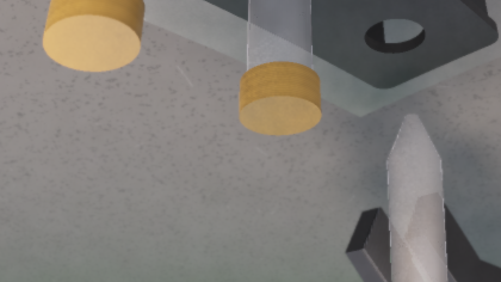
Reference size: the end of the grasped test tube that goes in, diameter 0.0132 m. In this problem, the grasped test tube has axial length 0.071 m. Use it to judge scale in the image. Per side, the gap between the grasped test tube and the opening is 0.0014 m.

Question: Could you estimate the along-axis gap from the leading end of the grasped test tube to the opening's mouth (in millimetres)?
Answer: 23 mm
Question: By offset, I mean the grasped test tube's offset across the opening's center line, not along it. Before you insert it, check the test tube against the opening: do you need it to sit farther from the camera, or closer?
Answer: Closer
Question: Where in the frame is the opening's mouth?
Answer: (395, 36)
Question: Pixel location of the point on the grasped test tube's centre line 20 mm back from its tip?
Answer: (415, 192)
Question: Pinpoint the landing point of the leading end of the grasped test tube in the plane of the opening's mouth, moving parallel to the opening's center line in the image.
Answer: (403, 41)
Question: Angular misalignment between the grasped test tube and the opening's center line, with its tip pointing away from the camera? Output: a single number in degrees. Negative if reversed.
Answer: -4
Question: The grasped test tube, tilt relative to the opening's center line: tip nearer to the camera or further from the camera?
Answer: nearer
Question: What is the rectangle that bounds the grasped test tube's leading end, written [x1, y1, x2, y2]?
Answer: [405, 113, 418, 119]
